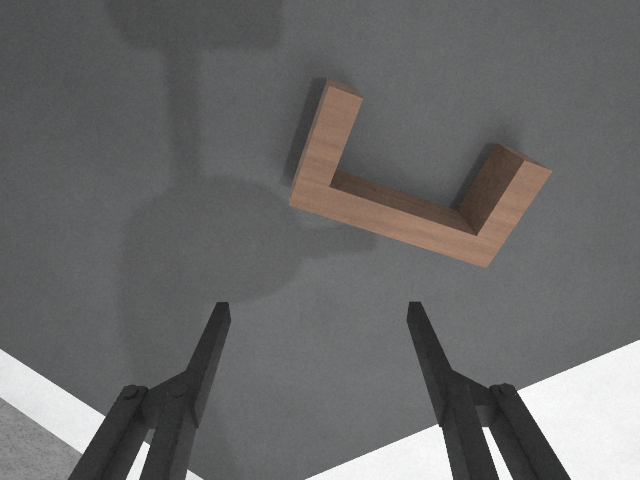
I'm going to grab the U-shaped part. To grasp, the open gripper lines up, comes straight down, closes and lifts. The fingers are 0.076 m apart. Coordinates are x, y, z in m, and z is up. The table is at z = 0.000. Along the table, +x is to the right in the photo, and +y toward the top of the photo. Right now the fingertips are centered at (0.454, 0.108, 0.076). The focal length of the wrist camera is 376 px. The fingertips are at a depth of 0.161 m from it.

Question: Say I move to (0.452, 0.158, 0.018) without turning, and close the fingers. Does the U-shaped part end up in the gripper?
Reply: Yes.

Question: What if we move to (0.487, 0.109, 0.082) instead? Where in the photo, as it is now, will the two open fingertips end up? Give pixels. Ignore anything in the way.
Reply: (306, 317) and (490, 317)

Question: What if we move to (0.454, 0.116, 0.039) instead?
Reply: (243, 251) and (394, 250)

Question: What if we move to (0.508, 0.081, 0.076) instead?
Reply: (354, 357) and (518, 357)
